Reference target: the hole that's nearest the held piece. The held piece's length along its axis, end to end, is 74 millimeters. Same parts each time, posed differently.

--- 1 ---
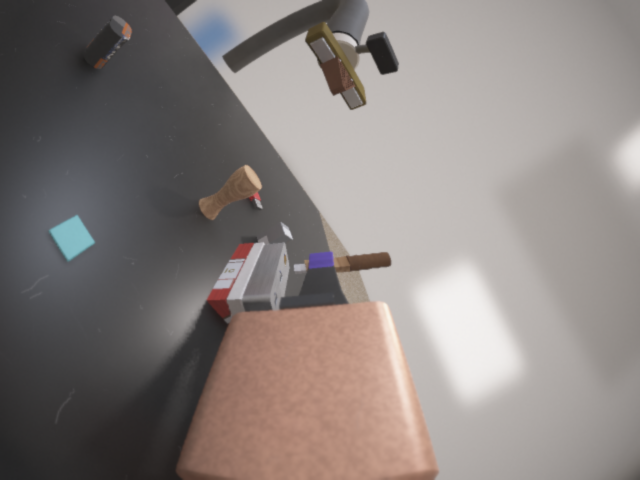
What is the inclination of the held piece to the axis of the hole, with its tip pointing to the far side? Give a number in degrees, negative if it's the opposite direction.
-10
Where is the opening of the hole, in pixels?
(281, 277)
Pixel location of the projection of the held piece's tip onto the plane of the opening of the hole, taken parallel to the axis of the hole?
(281, 270)
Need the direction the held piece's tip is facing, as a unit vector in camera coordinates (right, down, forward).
[-0.99, 0.09, -0.14]

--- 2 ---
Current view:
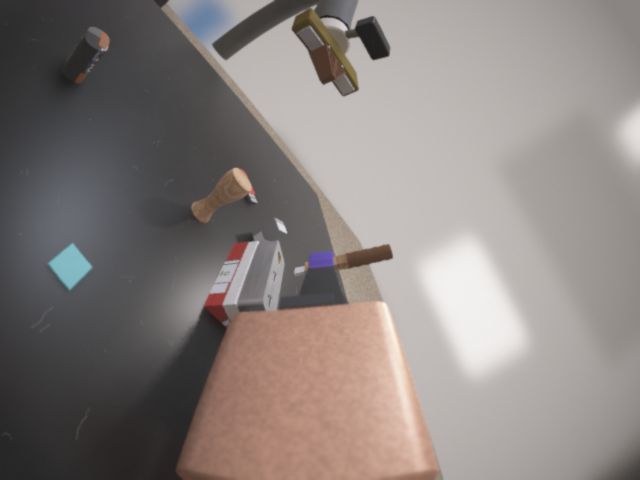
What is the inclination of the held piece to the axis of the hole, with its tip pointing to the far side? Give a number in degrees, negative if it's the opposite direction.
3
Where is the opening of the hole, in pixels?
(275, 277)
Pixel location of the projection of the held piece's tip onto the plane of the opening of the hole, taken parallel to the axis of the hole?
(275, 274)
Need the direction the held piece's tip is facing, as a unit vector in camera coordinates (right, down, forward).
[-0.97, 0.22, 0.10]

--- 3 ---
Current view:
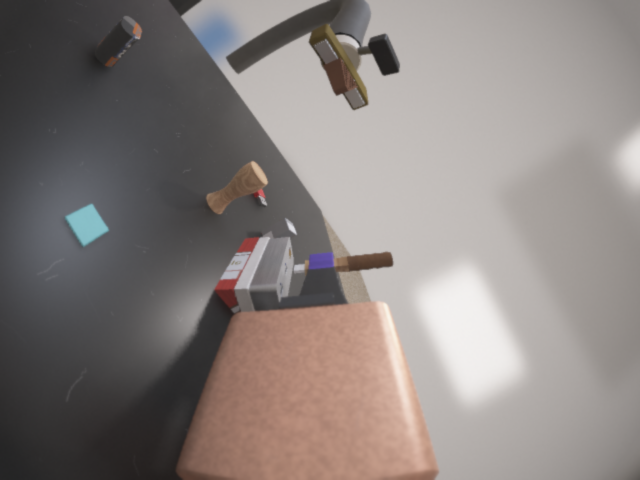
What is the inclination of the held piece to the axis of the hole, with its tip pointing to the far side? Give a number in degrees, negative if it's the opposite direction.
0
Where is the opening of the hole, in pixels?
(286, 269)
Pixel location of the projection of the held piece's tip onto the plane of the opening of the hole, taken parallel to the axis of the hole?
(286, 269)
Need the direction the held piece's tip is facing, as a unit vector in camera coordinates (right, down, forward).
[-0.99, 0.10, 0.05]
